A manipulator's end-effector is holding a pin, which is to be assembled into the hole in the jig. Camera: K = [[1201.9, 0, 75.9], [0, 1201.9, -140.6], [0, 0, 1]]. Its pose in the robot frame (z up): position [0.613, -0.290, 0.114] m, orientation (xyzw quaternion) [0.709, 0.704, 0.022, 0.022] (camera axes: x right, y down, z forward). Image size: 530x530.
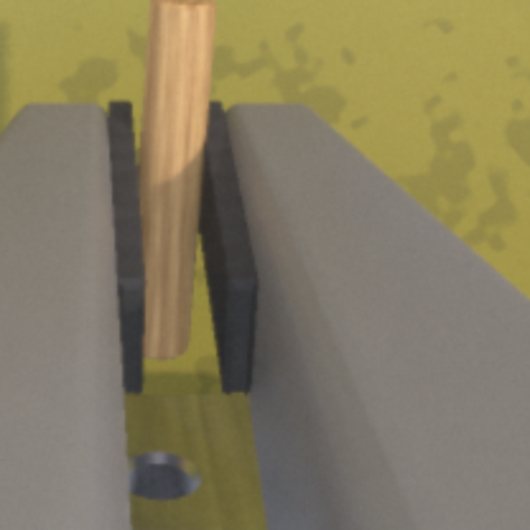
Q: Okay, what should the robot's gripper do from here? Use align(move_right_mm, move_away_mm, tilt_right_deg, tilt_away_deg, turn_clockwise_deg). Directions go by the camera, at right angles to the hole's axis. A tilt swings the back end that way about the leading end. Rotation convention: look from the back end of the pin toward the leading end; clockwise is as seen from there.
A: align(0.3, -3.4, -4, 4, 0)
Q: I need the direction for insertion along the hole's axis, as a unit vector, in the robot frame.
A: [1.00, -0.01, 0.00]
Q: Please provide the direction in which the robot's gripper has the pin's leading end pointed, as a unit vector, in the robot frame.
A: [0.99, -0.07, -0.07]
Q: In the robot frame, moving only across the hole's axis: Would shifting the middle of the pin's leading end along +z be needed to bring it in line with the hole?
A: yes
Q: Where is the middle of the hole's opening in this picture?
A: (159, 475)
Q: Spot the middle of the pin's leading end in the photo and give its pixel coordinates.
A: (156, 345)
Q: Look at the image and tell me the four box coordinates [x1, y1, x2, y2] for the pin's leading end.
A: [125, 328, 188, 362]
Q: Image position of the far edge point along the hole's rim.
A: (159, 456)
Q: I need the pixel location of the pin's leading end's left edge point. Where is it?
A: (124, 342)
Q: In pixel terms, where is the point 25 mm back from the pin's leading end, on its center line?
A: (180, 40)
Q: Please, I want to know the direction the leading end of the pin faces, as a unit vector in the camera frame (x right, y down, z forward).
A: [-0.06, 0.99, 0.14]
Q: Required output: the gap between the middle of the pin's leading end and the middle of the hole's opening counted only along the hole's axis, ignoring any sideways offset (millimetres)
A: 8.7 mm
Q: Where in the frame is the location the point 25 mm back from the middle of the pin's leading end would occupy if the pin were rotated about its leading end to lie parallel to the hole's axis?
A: (157, 34)
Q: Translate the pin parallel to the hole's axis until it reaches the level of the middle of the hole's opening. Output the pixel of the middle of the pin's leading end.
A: (156, 450)
